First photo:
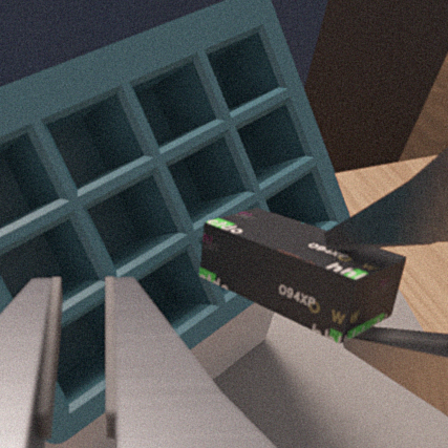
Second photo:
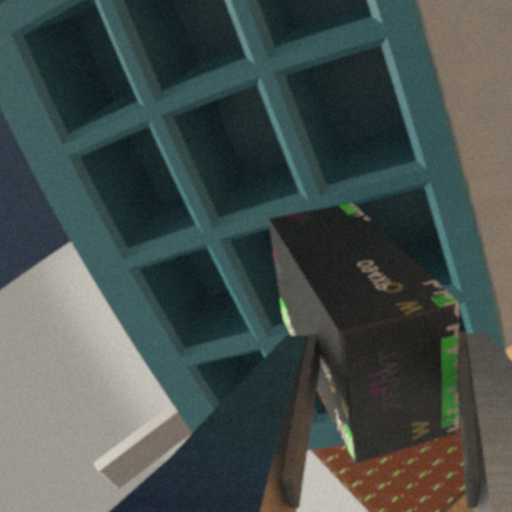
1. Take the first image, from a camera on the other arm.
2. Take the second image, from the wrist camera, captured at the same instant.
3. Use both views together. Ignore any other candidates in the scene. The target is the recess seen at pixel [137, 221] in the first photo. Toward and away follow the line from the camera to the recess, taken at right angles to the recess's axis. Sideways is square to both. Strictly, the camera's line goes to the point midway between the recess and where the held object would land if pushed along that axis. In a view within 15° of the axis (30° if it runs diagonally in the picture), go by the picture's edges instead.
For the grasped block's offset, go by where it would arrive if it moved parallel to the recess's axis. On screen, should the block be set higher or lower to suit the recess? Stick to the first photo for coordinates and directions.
higher

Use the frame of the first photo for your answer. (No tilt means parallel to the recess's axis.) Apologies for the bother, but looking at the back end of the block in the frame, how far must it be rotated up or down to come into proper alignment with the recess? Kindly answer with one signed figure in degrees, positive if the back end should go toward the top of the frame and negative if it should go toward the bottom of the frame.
+23°

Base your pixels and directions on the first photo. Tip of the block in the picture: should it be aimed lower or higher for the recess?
lower

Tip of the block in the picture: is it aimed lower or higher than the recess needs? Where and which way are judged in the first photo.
higher

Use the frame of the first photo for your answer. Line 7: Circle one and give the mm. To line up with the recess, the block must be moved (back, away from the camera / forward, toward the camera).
Forward, toward the camera, 20.1 mm

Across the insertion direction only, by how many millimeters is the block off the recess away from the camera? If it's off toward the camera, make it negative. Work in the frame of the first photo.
+20.1 mm

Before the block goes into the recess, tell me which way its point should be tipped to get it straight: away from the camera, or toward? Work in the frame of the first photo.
Away

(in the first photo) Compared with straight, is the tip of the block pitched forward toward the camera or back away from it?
The tip is pitched forward toward the camera.

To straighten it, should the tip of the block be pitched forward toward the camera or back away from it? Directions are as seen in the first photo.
The tip should be pitched back away from the camera.

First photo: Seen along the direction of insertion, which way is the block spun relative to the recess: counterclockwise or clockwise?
It's spun clockwise.

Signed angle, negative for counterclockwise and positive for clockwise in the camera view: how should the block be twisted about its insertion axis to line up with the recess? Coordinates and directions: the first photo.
-15°

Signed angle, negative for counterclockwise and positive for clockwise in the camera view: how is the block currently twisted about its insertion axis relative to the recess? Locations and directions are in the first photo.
15°
